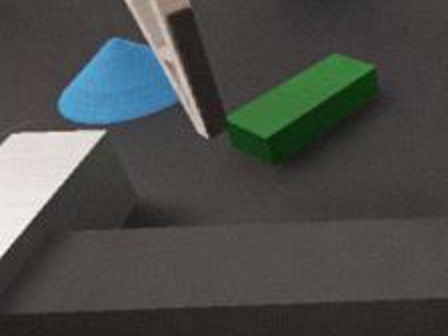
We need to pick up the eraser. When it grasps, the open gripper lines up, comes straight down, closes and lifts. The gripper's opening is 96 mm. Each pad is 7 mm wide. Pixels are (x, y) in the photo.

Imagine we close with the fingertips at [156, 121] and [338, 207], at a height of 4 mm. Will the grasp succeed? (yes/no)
no
